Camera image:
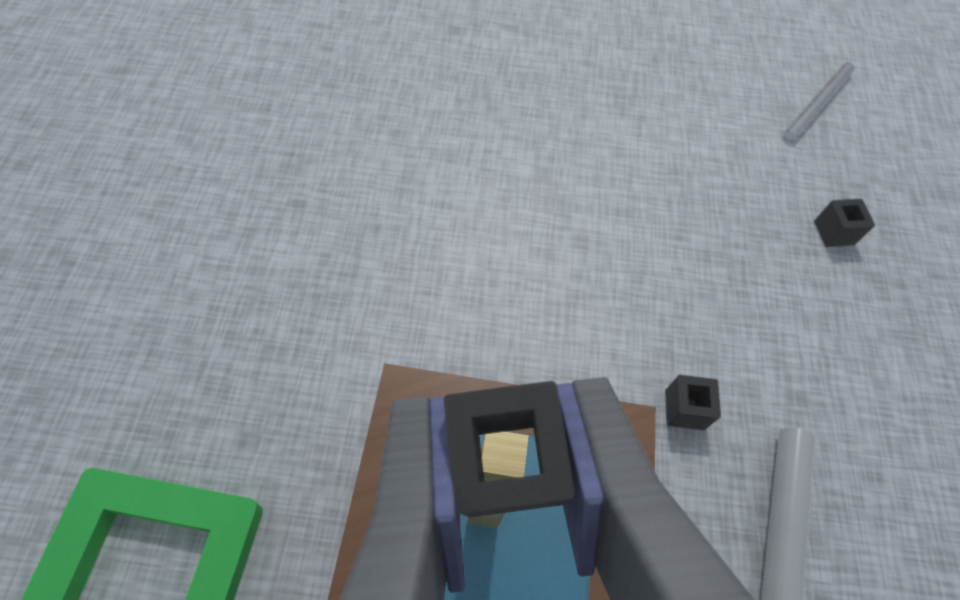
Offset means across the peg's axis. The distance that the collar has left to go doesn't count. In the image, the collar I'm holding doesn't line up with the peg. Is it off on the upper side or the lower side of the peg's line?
lower
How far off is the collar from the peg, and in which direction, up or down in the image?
4 mm down
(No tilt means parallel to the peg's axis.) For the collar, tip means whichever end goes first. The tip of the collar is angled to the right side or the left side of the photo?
It is angled to the right side.
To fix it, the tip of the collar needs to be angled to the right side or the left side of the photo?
It needs to be angled to the left side.
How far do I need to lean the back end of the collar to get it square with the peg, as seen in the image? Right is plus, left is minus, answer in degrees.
7°
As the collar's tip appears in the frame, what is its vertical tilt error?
Tip tilted up
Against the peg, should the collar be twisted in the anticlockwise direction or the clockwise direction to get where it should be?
clockwise
